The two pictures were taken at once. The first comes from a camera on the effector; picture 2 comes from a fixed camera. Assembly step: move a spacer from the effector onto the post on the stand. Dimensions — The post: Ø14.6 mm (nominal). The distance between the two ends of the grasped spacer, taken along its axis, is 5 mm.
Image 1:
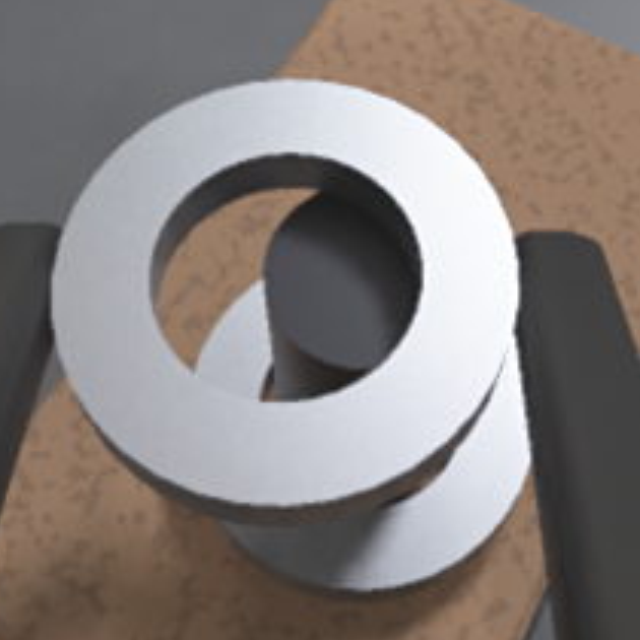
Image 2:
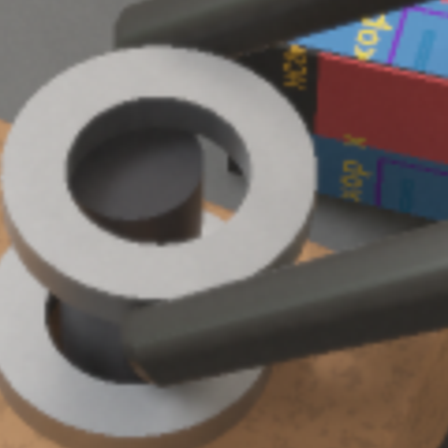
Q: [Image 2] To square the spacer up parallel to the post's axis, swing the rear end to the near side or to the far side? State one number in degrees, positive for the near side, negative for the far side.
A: 0

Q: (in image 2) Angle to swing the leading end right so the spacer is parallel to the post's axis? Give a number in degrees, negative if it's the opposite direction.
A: 0

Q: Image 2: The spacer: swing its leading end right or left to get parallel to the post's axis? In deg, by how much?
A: 0 degrees

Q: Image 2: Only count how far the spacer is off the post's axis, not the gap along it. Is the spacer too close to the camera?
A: Yes.

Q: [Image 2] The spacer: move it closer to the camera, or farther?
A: Farther

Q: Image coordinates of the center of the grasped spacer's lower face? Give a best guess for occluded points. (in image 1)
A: (289, 302)

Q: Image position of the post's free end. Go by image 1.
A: (365, 271)

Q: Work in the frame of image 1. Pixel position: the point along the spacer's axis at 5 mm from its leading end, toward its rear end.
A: (287, 270)

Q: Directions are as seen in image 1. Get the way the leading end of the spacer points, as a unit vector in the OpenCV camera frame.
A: [-0.04, 0.58, 0.81]

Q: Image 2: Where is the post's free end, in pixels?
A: (130, 160)

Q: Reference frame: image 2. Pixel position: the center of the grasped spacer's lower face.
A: (158, 200)

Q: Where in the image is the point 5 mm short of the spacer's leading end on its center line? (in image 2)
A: (158, 170)

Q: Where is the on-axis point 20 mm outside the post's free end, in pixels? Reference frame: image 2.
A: (129, 34)

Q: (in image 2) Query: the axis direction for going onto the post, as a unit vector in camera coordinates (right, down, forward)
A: [0.03, 0.63, 0.77]

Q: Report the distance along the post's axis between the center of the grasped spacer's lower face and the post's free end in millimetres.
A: 0 mm

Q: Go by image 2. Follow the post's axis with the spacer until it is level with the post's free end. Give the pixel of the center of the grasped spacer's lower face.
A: (158, 202)

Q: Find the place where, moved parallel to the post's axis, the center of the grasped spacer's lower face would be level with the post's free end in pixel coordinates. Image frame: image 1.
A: (289, 303)

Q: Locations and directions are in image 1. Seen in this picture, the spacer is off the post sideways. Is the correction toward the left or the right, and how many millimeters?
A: Toward the right, 5 mm

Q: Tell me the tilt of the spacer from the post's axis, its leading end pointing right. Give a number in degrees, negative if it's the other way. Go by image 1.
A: 0

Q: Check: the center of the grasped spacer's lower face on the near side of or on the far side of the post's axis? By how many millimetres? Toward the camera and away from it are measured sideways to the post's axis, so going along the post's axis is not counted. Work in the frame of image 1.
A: 2 mm to the near side

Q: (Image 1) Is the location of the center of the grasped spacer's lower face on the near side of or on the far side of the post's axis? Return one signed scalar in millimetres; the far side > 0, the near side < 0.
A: -2
